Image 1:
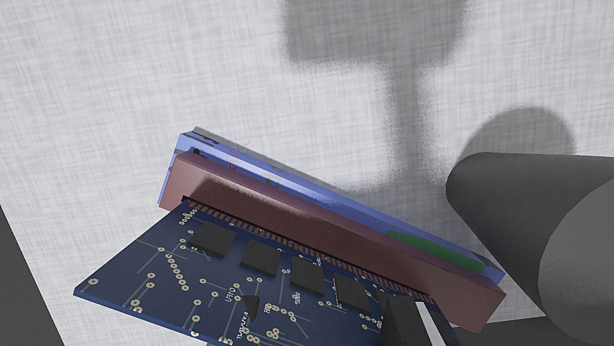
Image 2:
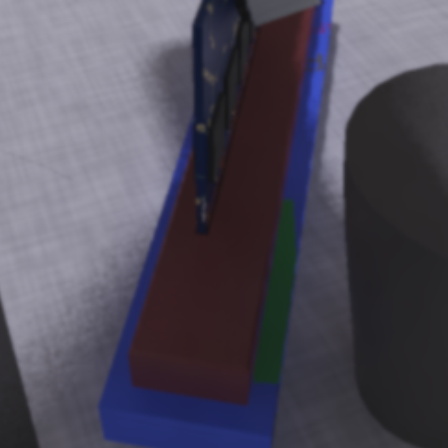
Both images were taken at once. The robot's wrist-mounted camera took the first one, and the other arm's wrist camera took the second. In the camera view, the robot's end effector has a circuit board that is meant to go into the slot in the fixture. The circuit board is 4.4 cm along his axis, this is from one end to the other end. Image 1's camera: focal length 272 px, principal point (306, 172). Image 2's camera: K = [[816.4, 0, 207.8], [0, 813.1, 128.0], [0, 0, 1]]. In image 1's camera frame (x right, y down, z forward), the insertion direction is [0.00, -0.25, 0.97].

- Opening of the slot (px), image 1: (311, 250)
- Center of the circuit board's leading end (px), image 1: (315, 253)
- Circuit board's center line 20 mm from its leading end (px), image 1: (317, 292)
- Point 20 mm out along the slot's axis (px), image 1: (312, 288)
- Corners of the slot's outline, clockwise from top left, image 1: (187, 196), (426, 293), (423, 299), (185, 203)
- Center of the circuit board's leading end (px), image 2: (242, 77)
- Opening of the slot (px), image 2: (242, 78)
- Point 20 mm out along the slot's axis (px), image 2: (244, 1)
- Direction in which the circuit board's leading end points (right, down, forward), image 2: [0.01, 0.76, 0.65]
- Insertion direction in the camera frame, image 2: [0.01, 0.76, 0.65]
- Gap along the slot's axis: 1.2 mm
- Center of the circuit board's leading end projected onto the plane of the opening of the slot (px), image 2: (242, 82)
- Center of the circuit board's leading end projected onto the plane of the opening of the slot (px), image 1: (315, 251)

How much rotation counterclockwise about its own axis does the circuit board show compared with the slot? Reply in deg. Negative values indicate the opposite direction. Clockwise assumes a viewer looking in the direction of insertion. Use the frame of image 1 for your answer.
0.0

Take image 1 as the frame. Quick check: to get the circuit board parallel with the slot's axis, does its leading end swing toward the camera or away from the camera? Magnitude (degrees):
Away, 0.1 deg
